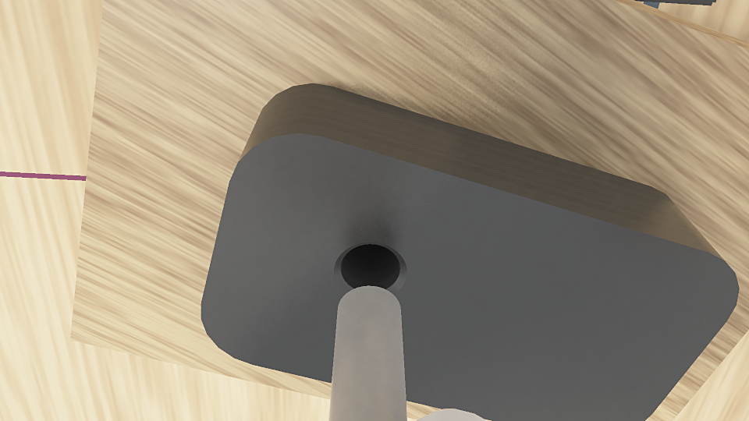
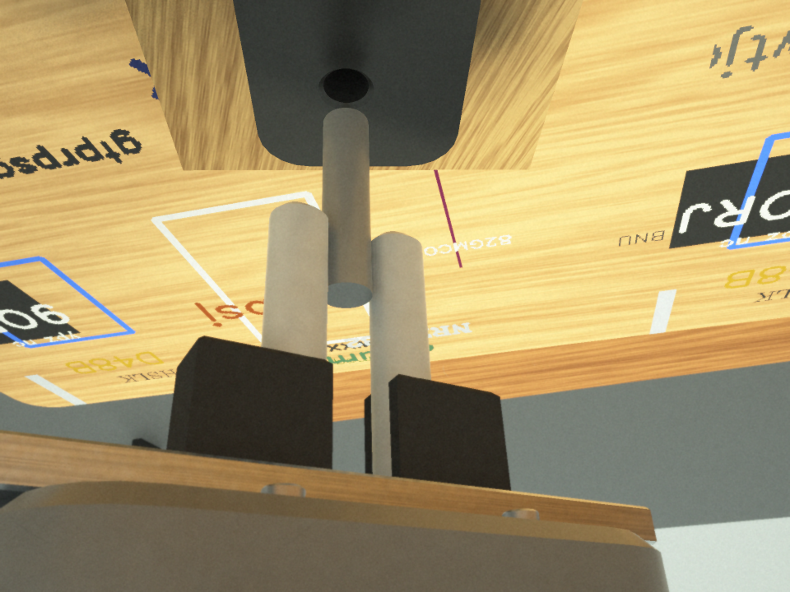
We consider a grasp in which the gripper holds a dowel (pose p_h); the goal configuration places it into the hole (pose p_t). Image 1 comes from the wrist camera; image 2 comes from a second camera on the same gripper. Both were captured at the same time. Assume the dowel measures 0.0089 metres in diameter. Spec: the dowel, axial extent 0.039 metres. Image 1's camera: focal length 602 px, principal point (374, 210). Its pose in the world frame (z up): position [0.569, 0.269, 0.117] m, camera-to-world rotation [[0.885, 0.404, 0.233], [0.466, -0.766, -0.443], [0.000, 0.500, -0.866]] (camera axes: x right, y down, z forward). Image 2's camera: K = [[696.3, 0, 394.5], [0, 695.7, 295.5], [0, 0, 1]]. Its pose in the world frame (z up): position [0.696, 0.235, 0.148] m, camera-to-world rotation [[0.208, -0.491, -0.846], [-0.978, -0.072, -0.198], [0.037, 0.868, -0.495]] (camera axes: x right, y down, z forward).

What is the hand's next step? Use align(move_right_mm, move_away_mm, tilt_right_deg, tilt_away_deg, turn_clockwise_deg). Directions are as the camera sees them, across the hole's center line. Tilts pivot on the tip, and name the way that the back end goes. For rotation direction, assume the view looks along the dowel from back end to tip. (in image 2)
align(0.1, -0.1, 0, 0, 0)
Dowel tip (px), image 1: (369, 311)
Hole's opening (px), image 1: (370, 272)
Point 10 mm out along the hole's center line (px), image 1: (369, 315)
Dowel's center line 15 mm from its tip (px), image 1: (368, 392)
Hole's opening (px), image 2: (346, 89)
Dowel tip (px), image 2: (345, 124)
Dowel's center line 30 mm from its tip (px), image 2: (346, 250)
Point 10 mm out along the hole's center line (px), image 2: (346, 126)
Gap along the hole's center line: 9 mm
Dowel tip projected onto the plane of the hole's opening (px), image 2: (345, 90)
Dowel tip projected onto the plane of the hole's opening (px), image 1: (369, 272)
